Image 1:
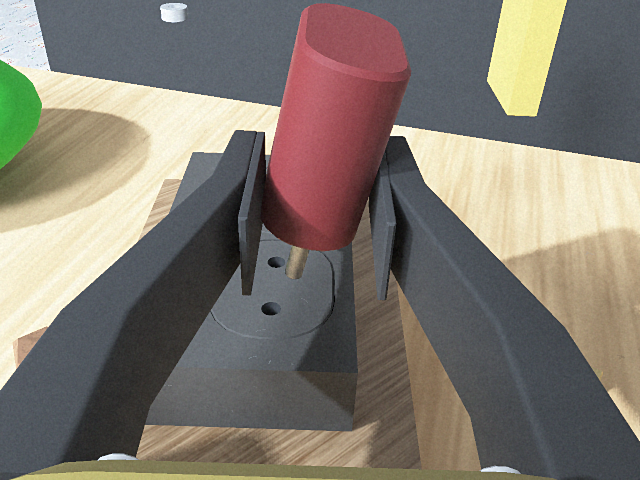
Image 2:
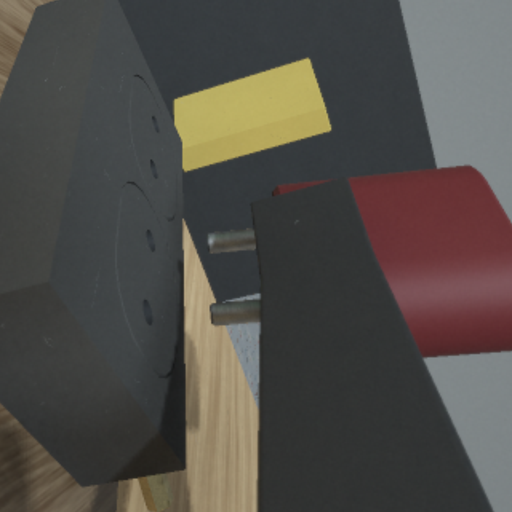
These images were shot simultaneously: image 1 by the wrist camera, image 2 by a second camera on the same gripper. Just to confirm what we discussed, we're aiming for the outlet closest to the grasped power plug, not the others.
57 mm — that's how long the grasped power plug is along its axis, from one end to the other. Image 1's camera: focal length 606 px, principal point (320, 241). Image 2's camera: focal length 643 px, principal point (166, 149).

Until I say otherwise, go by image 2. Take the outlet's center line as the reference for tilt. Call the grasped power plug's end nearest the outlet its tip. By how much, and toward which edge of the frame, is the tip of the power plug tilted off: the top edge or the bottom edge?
8° toward the top edge
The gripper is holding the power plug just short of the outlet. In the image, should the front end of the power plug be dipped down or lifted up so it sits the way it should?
down
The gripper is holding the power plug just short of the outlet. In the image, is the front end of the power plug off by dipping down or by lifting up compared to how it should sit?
up
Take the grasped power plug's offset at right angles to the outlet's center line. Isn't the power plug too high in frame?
No
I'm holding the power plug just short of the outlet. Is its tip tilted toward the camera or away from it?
Toward the camera.
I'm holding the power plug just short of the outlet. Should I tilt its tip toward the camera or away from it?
Away from the camera.
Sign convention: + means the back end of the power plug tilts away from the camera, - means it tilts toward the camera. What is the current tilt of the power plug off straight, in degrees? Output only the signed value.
+9
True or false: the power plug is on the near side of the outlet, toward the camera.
False
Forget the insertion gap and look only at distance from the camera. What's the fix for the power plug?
Move it toward the camera.
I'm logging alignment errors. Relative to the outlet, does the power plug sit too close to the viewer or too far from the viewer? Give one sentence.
It sits too far from the viewer.
